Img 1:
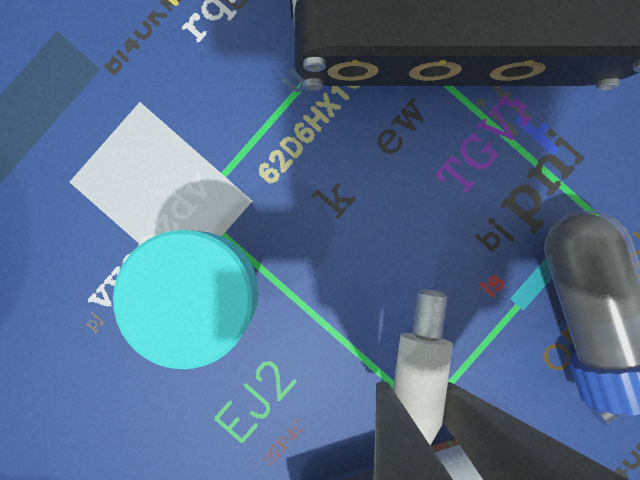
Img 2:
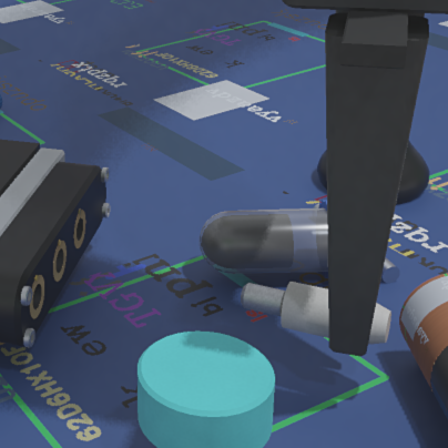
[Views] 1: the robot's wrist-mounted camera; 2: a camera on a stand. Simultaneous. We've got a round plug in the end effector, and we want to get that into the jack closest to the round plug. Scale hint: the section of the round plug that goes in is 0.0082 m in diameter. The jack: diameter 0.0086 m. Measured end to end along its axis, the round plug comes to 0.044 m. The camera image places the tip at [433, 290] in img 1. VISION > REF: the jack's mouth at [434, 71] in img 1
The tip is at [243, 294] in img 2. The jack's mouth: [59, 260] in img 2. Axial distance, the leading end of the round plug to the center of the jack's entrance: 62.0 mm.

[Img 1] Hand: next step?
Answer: Tilt the round plug's tail end 7.5 degrees right and 2.5 degrees away from the camera, pivoting on its tip. Shift the round plug 3 mm toward the camera. Then slide it straight in.
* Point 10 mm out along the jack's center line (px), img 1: [434, 107]
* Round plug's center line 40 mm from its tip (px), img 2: [374, 324]
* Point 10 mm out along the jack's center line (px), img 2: [87, 264]
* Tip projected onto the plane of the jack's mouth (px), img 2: [60, 267]
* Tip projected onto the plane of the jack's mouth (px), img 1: [433, 74]
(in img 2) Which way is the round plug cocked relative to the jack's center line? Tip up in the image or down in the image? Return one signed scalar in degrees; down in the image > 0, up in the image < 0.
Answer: -4.0
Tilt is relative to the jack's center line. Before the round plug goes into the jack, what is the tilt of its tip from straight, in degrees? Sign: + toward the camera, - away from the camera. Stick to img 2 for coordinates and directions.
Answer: -6.8°
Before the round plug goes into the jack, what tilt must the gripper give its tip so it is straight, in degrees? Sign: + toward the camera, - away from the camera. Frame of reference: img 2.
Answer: +6.8°
